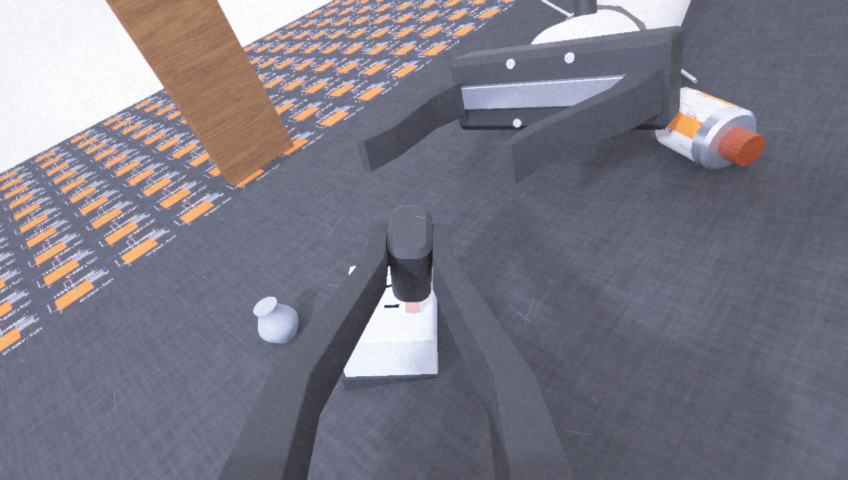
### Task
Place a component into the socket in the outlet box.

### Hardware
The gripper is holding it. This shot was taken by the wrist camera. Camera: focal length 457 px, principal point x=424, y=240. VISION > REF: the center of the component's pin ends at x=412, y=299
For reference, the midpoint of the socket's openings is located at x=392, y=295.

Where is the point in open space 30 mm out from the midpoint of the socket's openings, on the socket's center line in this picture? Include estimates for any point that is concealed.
x=383, y=246
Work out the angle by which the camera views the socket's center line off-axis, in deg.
44
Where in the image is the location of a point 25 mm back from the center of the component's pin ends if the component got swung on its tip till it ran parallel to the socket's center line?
x=407, y=257
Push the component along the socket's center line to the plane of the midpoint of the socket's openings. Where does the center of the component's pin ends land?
x=413, y=302
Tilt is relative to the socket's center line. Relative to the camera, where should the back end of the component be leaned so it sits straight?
Away from the camera
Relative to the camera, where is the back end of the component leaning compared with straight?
Toward the camera
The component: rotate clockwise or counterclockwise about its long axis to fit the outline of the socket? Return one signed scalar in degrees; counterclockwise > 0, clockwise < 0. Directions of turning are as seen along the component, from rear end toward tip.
0
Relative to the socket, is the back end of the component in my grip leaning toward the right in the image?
Yes
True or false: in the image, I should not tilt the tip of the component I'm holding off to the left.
True
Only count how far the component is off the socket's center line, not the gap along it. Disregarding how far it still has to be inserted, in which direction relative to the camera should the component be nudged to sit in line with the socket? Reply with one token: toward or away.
away
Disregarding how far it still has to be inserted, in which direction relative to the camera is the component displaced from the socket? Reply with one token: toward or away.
toward
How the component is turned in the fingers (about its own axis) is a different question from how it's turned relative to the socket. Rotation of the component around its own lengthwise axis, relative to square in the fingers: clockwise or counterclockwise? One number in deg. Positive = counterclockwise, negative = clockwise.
0
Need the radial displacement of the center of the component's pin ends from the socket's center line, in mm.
10.6
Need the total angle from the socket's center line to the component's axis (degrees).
15
